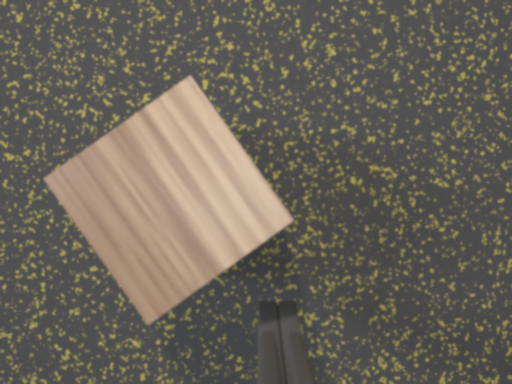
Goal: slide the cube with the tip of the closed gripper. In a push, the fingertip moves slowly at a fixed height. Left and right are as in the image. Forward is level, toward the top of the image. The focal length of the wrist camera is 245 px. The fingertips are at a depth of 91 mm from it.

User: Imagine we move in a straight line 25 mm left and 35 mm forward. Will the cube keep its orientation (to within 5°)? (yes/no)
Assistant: yes

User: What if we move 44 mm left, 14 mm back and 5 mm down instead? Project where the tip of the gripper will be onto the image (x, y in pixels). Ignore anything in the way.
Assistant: (160, 342)

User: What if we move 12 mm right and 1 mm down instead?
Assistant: (308, 311)

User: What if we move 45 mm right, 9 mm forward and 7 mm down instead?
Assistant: (387, 280)

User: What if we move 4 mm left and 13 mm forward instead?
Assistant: (265, 276)
